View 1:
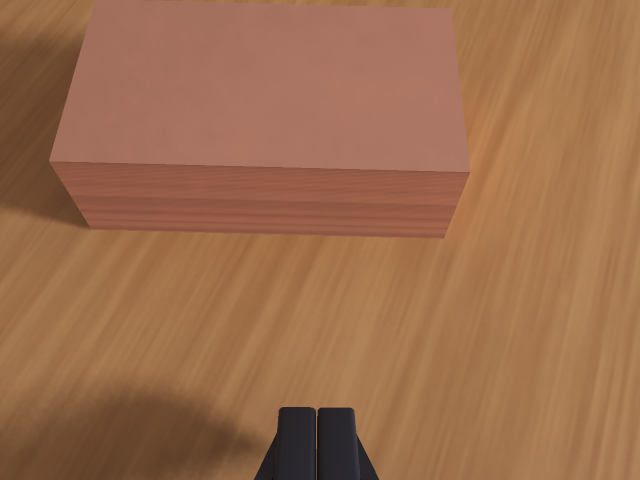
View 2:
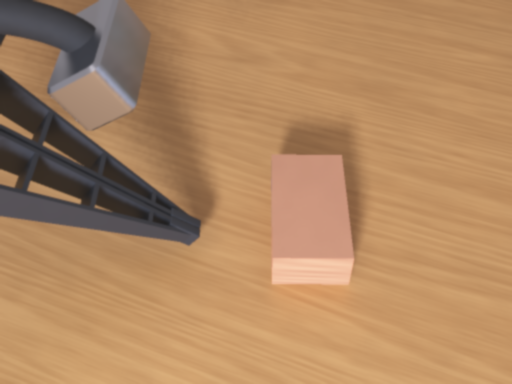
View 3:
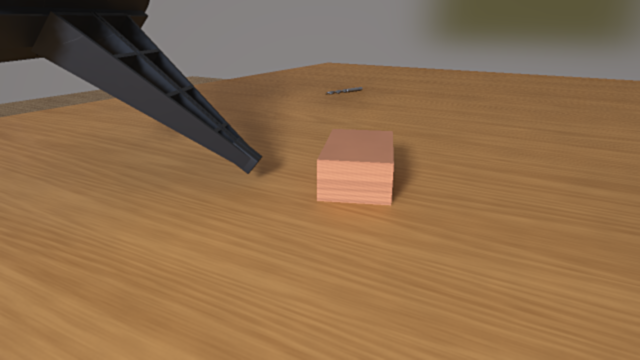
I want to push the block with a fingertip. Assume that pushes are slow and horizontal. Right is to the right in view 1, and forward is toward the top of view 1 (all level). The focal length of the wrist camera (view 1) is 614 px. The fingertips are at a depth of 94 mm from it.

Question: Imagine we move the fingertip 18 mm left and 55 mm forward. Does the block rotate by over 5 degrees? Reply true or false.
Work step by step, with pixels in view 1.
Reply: The push goes from (316, 433) to (223, 142).
In view 1, it goes mostly up.
The center of mass is at (270, 119). Projected to the push's height, it's at (271, 124).
The push's line passes left of the center of mass.
Pushing up, left of the center of mass, turns it clockwise.
Answer: true
